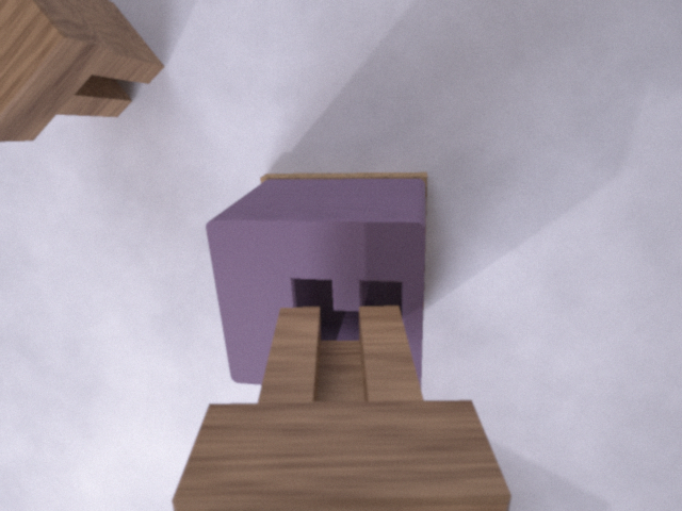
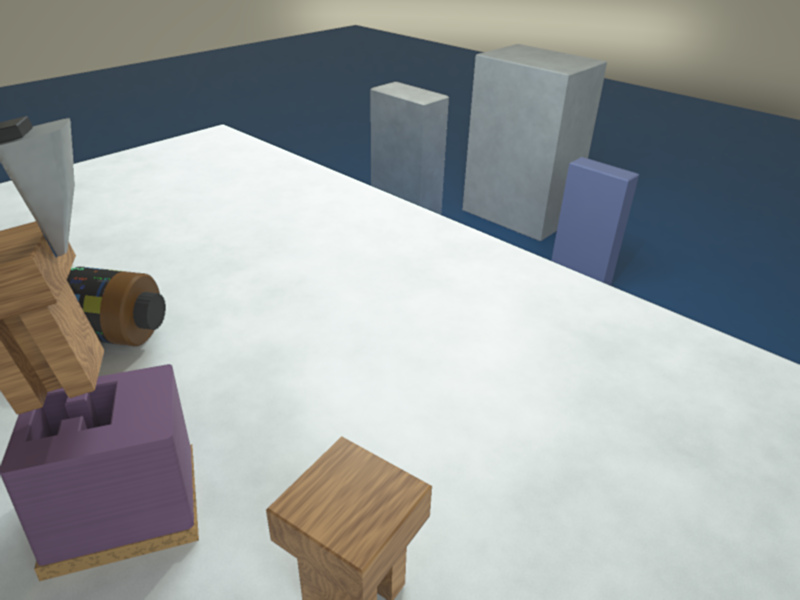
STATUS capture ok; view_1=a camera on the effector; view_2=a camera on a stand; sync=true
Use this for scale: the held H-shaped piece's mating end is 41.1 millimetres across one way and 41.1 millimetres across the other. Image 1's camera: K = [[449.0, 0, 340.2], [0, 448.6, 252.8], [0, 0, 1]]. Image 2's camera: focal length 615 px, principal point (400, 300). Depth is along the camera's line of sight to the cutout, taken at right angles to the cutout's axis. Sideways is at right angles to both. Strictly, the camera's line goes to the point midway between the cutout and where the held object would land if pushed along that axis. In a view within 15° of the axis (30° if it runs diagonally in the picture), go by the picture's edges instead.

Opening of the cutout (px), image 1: (348, 328)
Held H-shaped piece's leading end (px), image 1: (340, 355)
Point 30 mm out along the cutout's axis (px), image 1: (335, 374)
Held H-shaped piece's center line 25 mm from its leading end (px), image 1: (340, 400)
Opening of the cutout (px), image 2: (73, 409)
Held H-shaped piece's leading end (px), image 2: (63, 382)
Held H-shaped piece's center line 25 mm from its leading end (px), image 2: (42, 347)
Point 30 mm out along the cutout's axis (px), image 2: (59, 366)
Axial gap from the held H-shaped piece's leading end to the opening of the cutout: 20.1 mm
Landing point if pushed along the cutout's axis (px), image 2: (73, 410)
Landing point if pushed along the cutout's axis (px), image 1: (348, 326)
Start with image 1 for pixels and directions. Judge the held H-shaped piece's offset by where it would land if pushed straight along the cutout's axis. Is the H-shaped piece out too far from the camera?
No
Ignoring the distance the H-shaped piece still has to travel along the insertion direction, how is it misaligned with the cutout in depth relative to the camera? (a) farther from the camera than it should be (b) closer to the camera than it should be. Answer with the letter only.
b
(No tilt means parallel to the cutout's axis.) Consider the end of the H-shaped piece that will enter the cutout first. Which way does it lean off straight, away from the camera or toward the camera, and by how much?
Away from the camera, 3°
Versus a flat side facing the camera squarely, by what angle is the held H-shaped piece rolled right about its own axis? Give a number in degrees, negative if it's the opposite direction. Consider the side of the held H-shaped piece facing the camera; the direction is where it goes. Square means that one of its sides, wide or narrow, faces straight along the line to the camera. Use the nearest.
0
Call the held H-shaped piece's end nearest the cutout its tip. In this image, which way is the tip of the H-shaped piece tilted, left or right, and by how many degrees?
Left, 10 degrees
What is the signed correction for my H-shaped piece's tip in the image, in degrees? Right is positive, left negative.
10°
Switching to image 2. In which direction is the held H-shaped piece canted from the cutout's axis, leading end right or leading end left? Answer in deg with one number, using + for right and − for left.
+10
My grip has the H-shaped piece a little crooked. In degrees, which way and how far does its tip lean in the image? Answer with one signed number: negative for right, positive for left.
-10°
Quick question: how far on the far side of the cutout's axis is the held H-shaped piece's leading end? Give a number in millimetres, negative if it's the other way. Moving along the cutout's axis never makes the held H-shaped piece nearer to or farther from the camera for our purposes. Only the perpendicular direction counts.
-1.2
